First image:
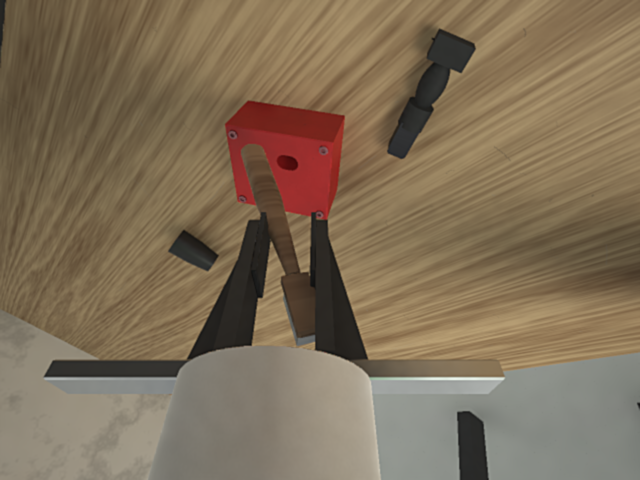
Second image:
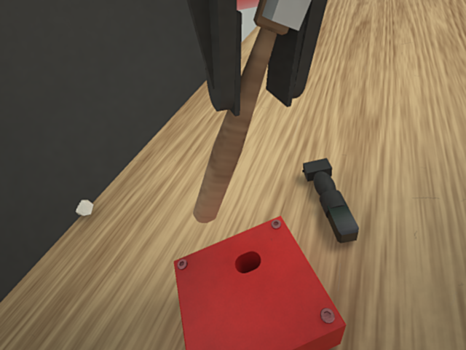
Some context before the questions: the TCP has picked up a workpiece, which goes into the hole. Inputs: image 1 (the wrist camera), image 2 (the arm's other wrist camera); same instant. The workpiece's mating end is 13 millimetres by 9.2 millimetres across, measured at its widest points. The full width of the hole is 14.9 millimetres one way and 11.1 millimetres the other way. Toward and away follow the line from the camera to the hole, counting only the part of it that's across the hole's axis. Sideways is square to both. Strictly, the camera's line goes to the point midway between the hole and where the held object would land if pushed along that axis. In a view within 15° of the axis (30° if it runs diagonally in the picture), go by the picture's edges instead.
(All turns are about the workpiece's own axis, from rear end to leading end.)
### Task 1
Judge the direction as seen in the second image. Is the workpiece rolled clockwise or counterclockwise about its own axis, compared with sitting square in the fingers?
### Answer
clockwise
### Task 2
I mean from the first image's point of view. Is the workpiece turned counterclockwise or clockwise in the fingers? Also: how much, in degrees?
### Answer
clockwise, 8.1°
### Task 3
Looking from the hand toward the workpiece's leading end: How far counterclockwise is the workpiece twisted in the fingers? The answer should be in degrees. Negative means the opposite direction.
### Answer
-8.1
